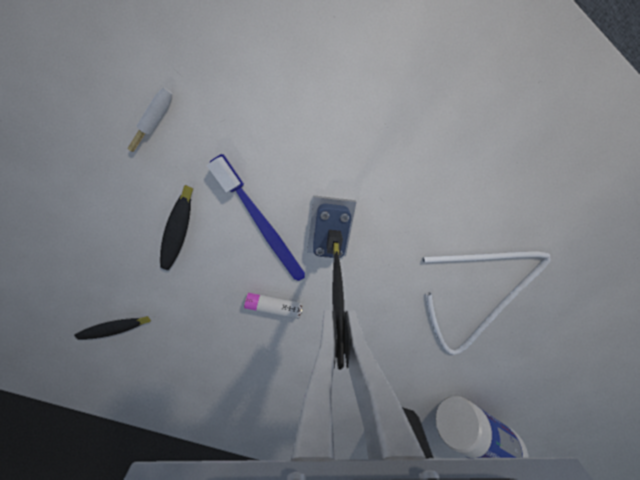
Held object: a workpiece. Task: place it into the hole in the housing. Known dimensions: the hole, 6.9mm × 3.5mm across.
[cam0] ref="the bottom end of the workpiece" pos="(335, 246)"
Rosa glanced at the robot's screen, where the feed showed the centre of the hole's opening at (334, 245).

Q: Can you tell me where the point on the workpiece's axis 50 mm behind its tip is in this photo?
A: (338, 311)
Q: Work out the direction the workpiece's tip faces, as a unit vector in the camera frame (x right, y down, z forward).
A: [0.02, -0.68, 0.73]
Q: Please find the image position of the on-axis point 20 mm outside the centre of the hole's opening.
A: (337, 260)
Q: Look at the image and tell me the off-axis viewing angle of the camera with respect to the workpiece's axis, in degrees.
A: 44.2°
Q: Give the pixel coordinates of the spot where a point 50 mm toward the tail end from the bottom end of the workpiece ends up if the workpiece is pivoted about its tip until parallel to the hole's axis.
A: (343, 291)
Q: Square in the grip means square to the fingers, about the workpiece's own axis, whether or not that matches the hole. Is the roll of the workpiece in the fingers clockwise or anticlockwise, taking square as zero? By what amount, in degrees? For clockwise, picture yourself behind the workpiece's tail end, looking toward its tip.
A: Hard to tell from this view: probably between 24.0° clockwise and 6.0° anticlockwise. I'd look again from closer, or from another side.
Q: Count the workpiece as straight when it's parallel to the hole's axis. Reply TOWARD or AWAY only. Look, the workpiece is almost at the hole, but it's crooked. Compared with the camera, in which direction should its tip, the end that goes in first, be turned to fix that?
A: AWAY
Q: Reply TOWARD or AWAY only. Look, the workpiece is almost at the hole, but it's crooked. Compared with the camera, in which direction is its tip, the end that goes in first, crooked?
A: TOWARD
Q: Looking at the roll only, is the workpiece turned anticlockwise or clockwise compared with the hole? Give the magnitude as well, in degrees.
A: Can't tell exactly from this view: somewhere between 13.0° clockwise and 18.0° anticlockwise. I'd look again from closer, or from another side.
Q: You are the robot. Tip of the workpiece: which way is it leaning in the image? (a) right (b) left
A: a
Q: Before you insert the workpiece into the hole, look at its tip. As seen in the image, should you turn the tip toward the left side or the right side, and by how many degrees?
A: The left side, 5.2 degrees
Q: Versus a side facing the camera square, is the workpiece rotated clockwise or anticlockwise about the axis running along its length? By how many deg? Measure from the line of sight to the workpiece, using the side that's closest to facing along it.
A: Can't tell exactly from this view: somewhere between 34.0° clockwise and 3.0° clockwise. I'd look again from closer, or from another side.
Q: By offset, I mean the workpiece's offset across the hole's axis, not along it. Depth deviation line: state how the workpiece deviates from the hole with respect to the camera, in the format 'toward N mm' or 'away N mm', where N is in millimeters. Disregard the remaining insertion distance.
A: toward 1.5 mm
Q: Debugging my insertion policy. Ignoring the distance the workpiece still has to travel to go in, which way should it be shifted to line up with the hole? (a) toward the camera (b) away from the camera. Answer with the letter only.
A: b
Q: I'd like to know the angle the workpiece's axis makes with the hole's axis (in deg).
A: 17.7°
